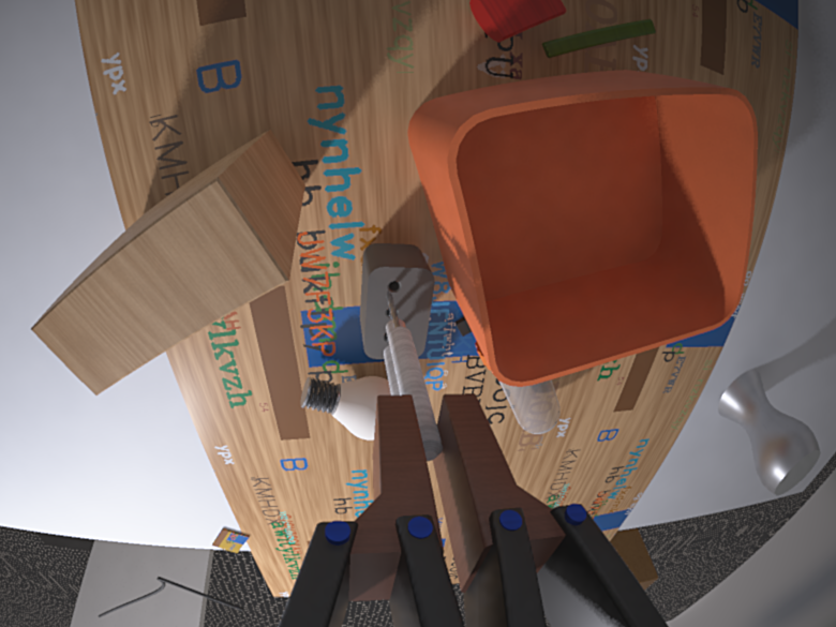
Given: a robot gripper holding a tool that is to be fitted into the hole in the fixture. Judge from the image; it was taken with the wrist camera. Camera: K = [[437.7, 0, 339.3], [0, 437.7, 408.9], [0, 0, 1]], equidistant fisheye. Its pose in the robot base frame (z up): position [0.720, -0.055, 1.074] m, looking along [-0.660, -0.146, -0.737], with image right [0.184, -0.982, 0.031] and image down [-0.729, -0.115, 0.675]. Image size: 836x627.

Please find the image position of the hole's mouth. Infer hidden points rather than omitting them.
(394, 286)
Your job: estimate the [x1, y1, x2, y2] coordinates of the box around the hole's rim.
[388, 281, 400, 291]
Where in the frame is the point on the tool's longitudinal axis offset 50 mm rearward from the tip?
(406, 362)
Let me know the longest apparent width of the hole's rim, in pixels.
11 px
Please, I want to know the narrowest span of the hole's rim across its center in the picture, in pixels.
10 px
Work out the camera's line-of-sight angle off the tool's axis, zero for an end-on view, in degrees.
28°
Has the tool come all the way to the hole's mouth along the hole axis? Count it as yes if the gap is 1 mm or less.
Yes
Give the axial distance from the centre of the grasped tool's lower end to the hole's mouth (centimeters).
0.02 cm
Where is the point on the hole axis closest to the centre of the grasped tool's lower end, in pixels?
(394, 286)
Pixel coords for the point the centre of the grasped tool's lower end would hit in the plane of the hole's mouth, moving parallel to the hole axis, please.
(387, 291)
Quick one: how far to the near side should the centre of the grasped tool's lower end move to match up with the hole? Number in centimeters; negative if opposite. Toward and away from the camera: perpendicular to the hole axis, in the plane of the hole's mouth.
0.12
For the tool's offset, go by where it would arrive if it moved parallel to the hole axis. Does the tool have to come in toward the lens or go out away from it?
in
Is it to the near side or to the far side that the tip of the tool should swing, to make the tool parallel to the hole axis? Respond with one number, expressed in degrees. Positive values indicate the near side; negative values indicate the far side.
0
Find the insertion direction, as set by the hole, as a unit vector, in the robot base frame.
[0.00, 0.00, -1.00]
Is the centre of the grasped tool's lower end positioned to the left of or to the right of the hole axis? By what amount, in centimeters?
Left, 0.31 cm
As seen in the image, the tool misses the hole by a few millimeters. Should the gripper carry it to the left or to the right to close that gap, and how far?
To the right, 3.1 mm
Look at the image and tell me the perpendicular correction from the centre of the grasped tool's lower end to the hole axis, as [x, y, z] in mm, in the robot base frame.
[2.5, -2.2, 0.0]
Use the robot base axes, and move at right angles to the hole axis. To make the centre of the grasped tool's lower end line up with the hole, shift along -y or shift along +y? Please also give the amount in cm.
-y, 0.22 cm
